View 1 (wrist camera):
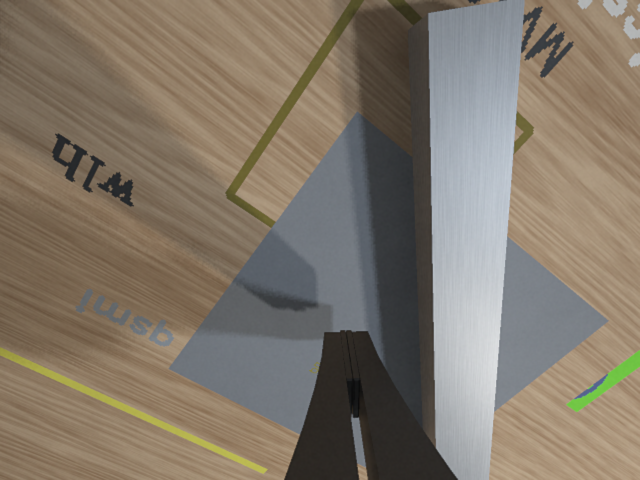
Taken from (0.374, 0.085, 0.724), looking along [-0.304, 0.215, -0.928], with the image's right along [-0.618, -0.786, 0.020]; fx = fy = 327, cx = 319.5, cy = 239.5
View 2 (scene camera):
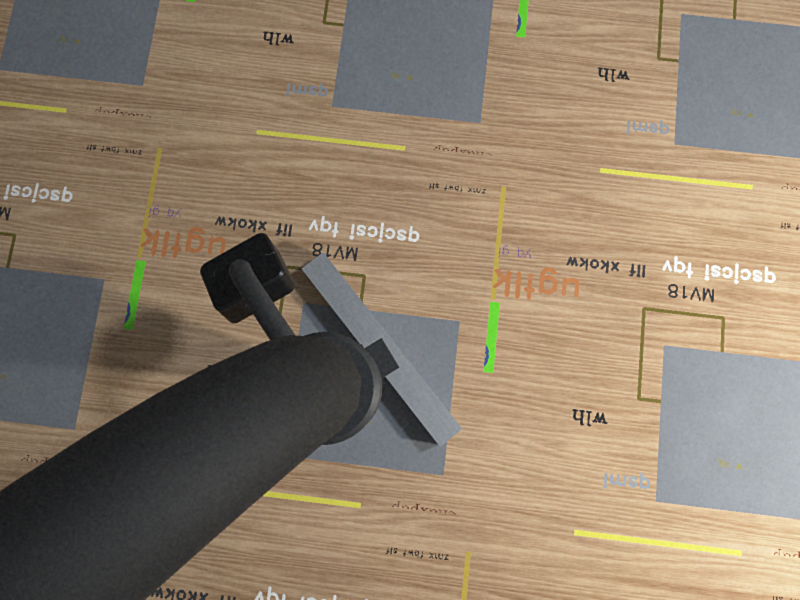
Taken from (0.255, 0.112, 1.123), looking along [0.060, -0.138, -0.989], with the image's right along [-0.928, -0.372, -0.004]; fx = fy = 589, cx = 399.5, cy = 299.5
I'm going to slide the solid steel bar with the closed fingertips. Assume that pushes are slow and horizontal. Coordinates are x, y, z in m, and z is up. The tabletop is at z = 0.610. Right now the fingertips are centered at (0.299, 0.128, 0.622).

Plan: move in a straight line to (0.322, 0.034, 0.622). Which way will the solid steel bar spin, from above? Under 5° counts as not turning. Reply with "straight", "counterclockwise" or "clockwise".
clockwise
